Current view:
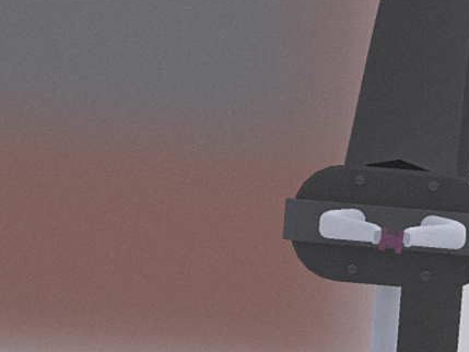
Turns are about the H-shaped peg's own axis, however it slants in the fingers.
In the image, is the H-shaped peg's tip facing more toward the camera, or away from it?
toward
